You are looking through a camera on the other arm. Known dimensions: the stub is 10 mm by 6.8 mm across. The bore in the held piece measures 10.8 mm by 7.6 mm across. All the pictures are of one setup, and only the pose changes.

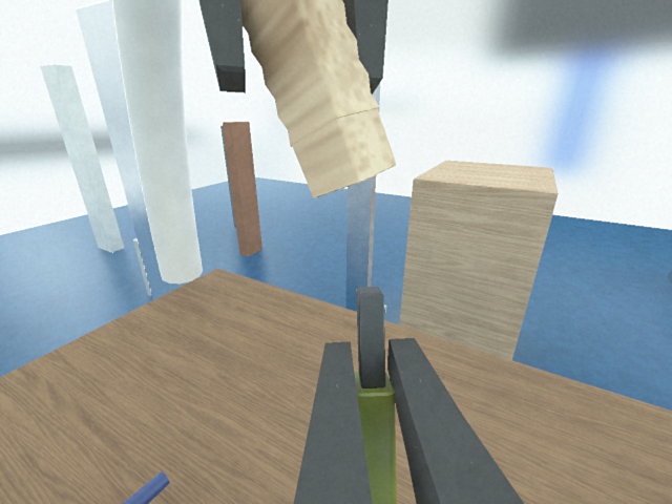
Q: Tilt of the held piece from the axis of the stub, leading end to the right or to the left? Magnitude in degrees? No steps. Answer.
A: right, 19°
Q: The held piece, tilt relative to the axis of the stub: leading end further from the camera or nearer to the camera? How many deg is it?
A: further, 10°
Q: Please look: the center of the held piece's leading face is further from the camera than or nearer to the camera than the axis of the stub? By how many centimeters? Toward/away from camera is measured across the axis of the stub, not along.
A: further, 1.10 cm
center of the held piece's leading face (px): (354, 182)
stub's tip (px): (369, 289)
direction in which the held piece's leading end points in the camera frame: [0.37, 0.90, 0.22]

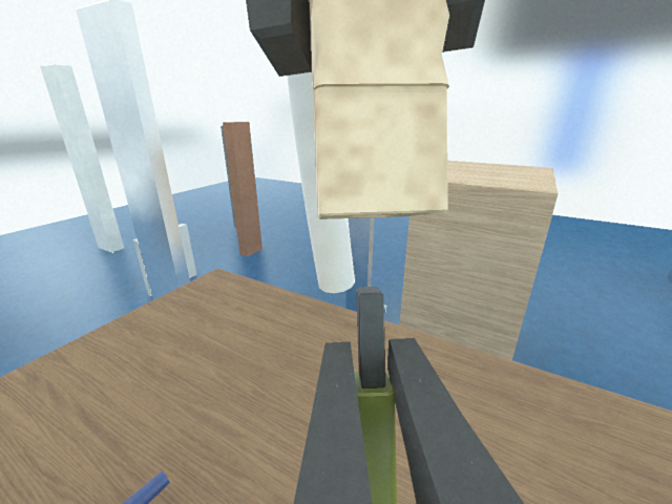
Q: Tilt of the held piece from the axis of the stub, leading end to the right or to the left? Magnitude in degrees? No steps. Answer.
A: 0°
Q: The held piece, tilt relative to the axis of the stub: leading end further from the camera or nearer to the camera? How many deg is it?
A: 0°
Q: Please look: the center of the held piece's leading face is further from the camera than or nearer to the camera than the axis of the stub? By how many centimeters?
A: nearer, 3.44 cm
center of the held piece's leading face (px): (372, 216)
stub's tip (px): (369, 289)
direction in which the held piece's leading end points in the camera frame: [0.03, 1.00, 0.08]

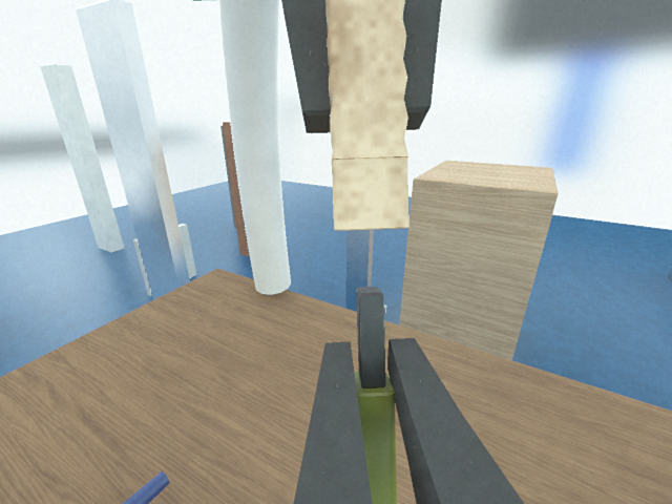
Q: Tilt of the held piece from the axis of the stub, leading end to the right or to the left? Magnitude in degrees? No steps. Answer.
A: 0°
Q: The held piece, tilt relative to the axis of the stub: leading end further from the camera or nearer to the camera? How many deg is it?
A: 0°
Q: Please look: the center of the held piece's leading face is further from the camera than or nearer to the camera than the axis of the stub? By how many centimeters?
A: 0.00 cm
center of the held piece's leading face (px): (367, 229)
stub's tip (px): (369, 289)
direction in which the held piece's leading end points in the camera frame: [0.03, 1.00, 0.08]
